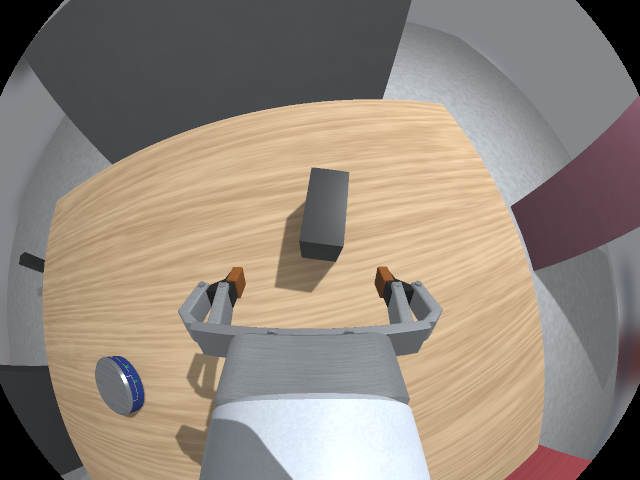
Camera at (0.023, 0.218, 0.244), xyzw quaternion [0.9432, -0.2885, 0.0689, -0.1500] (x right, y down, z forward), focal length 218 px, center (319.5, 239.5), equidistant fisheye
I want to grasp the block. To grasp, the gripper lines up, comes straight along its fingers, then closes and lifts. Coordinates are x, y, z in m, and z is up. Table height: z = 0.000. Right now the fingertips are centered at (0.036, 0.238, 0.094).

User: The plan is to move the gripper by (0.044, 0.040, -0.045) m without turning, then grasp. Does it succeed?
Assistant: Yes

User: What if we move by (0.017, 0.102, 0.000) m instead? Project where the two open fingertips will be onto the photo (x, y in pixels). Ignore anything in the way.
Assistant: (213, 170) and (315, 166)

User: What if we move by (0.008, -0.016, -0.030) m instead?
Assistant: (271, 292) and (383, 291)

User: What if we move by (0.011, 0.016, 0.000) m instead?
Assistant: (246, 249) and (373, 249)

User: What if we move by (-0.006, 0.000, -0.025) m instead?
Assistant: (247, 284) and (361, 284)
